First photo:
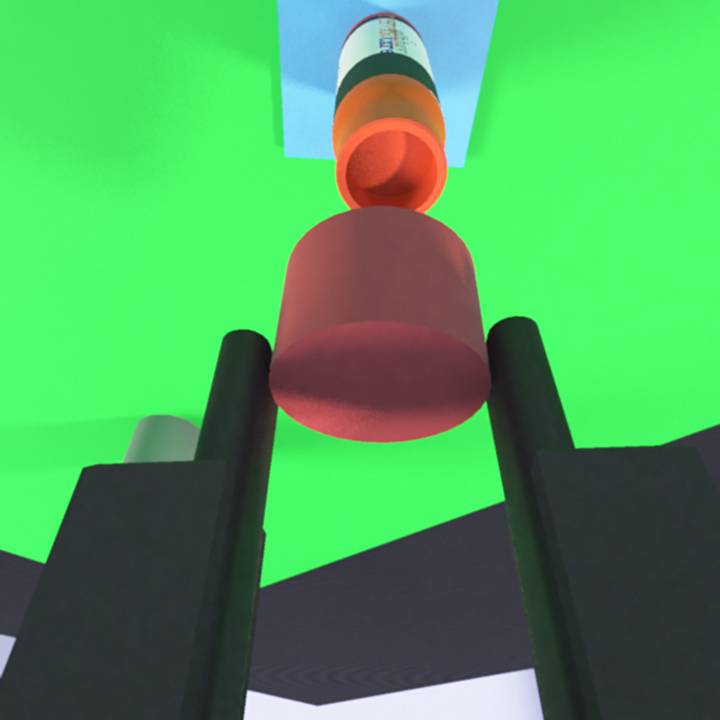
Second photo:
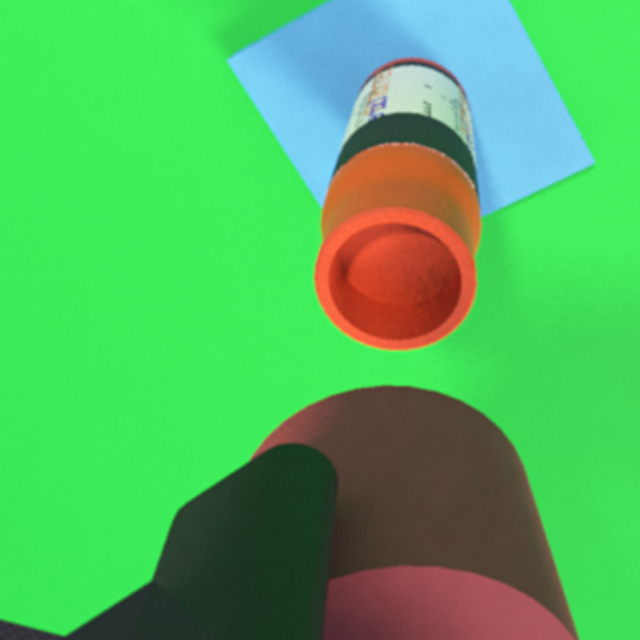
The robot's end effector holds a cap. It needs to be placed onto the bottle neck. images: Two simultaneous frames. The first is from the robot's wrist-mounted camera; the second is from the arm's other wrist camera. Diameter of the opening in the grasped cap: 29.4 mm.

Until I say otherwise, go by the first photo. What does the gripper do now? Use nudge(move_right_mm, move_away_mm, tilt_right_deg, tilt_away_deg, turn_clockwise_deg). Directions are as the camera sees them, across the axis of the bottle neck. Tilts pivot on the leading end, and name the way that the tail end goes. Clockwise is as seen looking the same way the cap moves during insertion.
nudge(3.6, 1.4, 2, -7, 0)
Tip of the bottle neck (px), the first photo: (391, 176)
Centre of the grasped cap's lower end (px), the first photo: (379, 282)
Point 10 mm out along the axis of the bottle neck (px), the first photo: (392, 196)
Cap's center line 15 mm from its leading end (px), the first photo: (379, 346)
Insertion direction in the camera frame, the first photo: [0.01, -0.72, 0.69]
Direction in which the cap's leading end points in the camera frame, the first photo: [0.03, -0.81, 0.59]
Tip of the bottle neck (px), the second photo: (394, 283)
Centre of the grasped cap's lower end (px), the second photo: (383, 512)
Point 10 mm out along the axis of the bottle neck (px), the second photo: (391, 317)
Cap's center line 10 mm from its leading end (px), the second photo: (389, 587)
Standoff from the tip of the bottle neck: 43.4 mm
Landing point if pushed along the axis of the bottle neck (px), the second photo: (401, 302)
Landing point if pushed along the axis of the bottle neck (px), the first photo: (376, 172)
